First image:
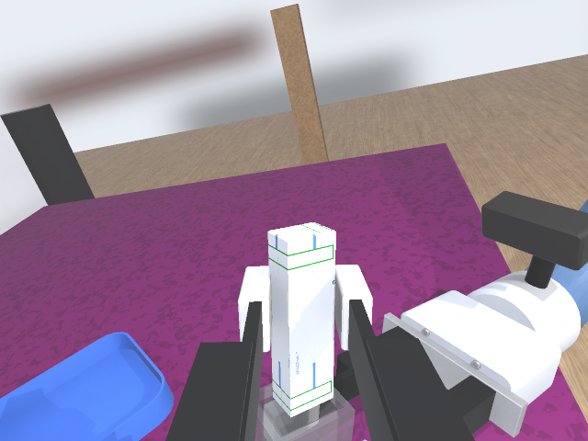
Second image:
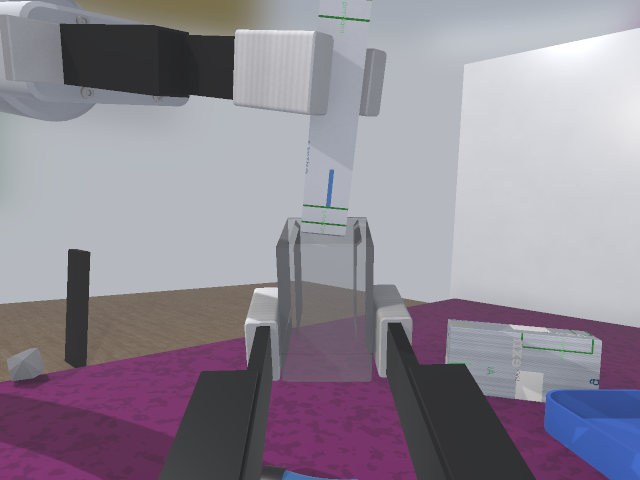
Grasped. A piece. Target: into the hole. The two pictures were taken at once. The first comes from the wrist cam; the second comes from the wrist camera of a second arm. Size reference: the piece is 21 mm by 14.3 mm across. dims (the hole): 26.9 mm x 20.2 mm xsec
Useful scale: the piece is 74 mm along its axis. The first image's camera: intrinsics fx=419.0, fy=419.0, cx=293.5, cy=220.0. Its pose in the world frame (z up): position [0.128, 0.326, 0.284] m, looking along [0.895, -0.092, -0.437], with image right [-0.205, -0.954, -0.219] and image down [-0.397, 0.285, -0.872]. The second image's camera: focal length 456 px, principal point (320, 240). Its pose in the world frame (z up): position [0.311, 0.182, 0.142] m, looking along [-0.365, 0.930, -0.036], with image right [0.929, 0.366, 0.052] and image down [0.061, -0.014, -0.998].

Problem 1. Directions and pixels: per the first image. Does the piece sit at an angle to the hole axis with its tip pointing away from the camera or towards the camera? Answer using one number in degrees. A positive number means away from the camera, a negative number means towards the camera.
-5
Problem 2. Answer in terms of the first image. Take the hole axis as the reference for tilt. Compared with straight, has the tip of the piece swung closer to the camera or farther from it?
closer
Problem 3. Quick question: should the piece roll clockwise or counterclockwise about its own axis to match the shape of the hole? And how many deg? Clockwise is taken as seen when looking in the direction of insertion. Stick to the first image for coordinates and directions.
clockwise, 1°
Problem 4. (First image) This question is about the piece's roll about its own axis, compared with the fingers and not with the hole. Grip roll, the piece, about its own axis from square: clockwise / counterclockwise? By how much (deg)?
counterclockwise, 31°
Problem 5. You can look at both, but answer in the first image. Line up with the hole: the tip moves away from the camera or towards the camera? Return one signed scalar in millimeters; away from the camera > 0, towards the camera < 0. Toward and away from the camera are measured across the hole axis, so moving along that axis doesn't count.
0
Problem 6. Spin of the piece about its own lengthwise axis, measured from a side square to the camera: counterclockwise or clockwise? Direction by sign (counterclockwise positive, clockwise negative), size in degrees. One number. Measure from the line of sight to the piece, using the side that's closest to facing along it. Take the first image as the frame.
33
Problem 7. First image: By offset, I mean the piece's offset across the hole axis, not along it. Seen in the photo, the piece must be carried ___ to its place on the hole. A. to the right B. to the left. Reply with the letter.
B
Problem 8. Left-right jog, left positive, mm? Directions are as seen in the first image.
2 mm
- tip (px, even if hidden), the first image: (303, 398)
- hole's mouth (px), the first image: (298, 402)
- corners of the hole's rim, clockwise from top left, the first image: (259, 398), (311, 376), (338, 406), (282, 432)
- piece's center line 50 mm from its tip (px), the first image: (302, 289)
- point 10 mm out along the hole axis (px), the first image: (299, 383)
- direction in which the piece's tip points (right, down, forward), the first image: [0.01, 0.96, 0.27]
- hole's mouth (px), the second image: (325, 230)
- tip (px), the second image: (323, 226)
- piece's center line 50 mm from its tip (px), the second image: (338, 70)
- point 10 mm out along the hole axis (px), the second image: (325, 202)
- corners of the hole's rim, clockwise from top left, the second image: (299, 220), (353, 220), (356, 241), (293, 242)
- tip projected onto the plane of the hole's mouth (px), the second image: (323, 231)
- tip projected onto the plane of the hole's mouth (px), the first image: (302, 402)
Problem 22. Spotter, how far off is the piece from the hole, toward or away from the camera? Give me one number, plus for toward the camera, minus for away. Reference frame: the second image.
+2 mm
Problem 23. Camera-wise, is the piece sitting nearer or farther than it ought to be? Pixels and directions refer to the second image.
nearer
